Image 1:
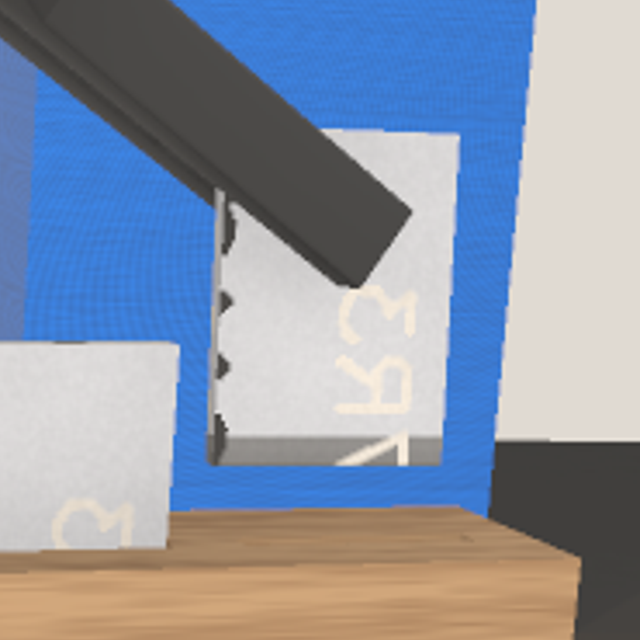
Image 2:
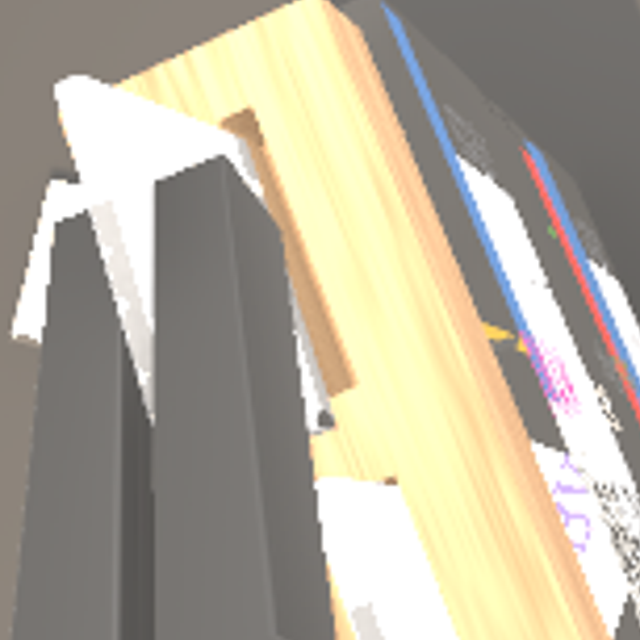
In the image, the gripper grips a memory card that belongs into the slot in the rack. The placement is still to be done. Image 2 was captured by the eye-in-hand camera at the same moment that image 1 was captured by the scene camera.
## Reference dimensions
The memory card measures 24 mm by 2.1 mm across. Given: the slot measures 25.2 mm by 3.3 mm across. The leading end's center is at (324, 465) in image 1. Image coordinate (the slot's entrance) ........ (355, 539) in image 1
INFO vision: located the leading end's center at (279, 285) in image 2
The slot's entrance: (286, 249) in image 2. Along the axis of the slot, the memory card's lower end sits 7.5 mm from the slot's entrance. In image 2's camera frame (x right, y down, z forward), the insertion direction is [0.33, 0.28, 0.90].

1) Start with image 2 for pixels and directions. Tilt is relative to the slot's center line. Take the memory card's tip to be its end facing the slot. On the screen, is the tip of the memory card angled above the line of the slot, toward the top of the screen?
Yes
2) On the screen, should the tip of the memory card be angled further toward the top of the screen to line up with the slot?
No
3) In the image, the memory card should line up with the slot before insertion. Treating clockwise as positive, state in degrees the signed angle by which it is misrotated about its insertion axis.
+3°
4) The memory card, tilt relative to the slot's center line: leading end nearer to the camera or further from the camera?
nearer
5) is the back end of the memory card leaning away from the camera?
yes
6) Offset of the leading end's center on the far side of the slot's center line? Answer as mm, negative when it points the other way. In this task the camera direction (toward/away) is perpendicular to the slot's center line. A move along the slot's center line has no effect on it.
-3.0
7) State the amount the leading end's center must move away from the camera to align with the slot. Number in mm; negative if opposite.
3.0
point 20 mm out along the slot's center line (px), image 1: (372, 336)
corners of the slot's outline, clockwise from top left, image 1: (232, 538), (460, 533), (475, 540), (246, 545)
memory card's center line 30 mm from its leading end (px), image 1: (339, 151)
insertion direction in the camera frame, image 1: [-0.06, 0.97, 0.24]
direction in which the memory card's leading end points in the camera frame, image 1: [-0.04, 0.98, 0.18]
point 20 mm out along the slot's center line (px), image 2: (212, 215)
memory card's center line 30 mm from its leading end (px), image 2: (125, 247)
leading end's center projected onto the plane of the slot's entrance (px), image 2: (305, 295)
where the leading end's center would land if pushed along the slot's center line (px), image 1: (318, 540)
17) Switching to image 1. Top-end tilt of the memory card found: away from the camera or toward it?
The top end is tilted 4° away from the camera.
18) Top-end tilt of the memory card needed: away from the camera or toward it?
The top end needs tilting 4° toward the camera.
